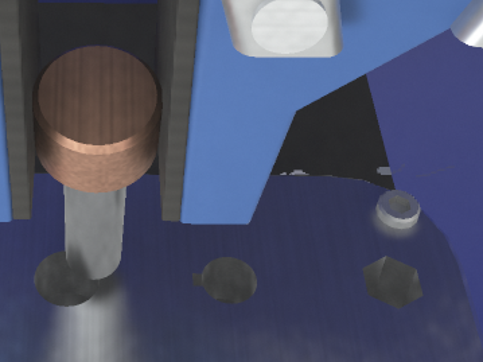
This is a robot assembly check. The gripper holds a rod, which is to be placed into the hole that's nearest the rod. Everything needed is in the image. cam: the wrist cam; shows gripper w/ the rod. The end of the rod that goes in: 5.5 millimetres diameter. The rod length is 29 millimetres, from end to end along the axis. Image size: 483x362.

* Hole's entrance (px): (67, 278)
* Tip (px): (93, 253)
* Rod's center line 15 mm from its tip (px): (95, 179)
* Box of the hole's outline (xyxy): [34, 251, 99, 306]
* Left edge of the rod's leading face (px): (65, 253)
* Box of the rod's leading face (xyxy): [65, 228, 120, 279]
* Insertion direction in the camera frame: [0.01, 0.72, 0.69]
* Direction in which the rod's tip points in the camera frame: [0.00, 0.59, 0.81]
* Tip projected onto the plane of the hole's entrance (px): (93, 267)
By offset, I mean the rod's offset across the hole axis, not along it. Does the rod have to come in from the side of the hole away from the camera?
Yes
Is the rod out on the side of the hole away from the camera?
Yes
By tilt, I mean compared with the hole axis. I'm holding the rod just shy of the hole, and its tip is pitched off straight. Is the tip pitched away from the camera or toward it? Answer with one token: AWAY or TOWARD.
AWAY
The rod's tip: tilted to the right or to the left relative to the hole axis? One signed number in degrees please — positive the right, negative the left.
0
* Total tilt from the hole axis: 10 degrees
